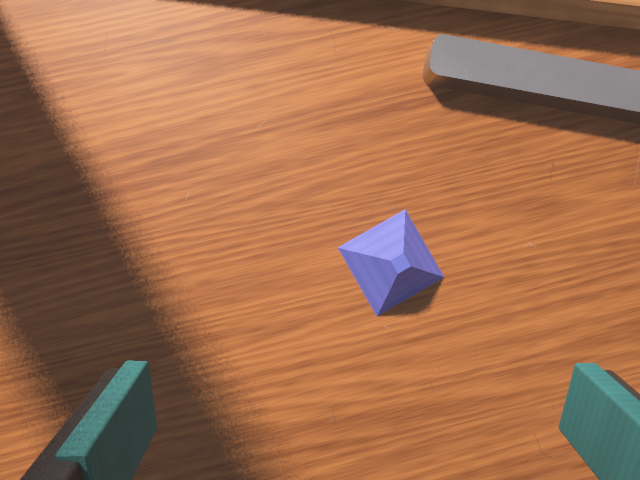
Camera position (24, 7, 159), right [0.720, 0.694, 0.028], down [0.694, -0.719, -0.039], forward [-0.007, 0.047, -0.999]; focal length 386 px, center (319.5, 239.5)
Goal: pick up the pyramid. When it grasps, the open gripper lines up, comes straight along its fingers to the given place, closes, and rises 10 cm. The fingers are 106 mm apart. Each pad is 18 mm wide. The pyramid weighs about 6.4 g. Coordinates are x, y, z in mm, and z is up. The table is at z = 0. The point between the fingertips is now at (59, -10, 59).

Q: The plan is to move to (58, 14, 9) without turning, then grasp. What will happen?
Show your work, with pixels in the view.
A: Open fingertips: (248, 299) and (521, 302)
Their height above the table: 9 mm
Way in: clear.
The fingers overlap it by 1 mm from their tips.
They meet a corner or a slope.
That's too steep for friction to hold.
Answer: It slips out of the fingers as they lift.
